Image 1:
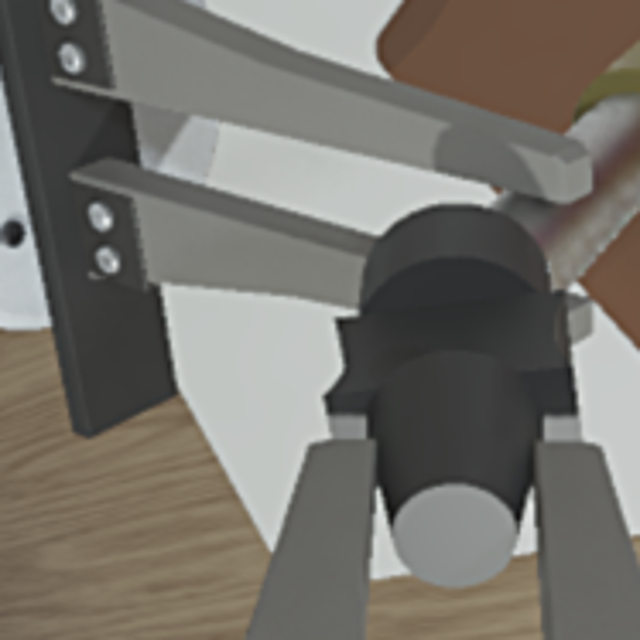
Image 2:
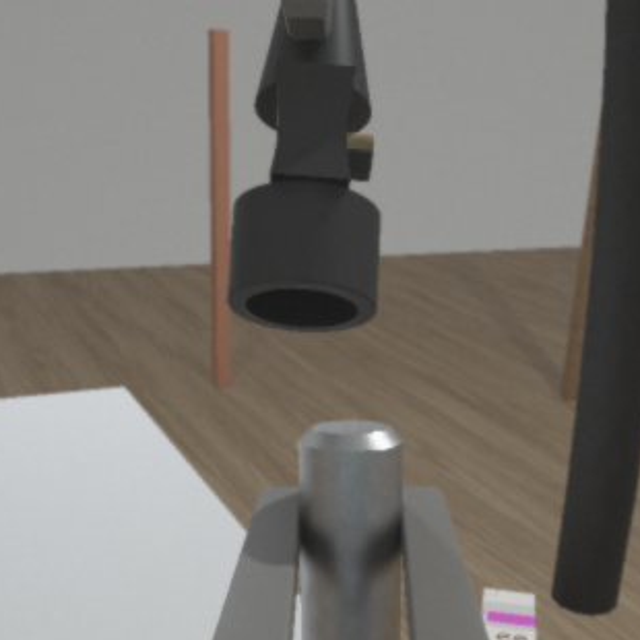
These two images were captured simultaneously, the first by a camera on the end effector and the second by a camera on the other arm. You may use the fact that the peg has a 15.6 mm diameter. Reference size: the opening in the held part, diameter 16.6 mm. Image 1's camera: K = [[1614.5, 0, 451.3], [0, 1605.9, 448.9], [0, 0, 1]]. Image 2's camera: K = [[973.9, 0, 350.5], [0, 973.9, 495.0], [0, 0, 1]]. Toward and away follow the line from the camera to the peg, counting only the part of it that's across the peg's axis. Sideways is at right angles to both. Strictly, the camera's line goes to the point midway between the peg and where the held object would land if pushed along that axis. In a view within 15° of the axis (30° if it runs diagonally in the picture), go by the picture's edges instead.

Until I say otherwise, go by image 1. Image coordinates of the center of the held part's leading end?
[456, 288]
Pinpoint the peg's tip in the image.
[491, 285]
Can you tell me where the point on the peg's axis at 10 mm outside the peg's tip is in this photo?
[460, 317]
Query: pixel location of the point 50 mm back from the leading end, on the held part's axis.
[454, 536]
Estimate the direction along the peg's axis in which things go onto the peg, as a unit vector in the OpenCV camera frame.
[0.40, -0.47, 0.79]
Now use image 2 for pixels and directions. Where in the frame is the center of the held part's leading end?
[301, 309]
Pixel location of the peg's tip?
[350, 427]
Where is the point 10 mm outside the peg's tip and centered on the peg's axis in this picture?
[350, 359]
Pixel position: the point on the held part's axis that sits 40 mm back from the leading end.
[316, 59]
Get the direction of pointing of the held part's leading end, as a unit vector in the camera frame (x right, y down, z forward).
[-0.05, 0.99, -0.15]
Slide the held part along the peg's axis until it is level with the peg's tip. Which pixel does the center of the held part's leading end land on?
[303, 423]
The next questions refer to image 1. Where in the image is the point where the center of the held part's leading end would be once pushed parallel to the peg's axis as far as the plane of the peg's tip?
[510, 235]
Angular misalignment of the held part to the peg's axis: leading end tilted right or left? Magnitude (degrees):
Left, 18.5°
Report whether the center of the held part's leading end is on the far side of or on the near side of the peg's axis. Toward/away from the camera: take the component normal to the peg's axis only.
Near side
